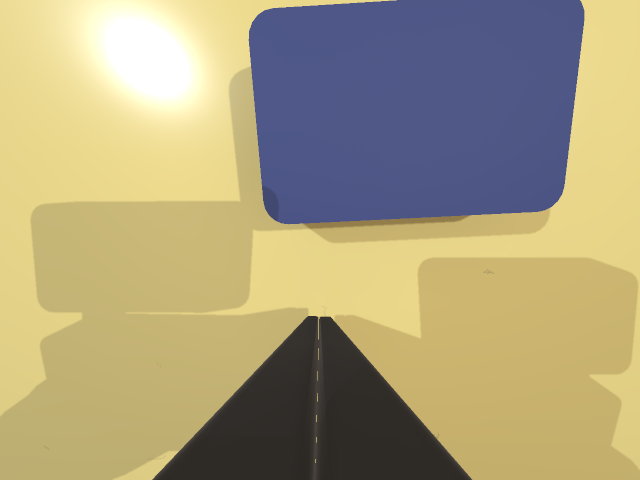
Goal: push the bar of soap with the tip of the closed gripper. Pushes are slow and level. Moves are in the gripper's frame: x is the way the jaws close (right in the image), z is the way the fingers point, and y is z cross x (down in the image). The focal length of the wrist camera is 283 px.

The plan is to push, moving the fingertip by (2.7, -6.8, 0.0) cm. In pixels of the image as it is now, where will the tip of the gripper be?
(407, 127)

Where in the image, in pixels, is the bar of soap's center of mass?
(400, 125)

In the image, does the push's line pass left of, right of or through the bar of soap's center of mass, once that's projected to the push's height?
Through it

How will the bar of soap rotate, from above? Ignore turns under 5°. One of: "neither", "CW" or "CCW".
neither

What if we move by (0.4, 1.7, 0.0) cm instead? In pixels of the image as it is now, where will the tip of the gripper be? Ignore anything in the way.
(329, 371)
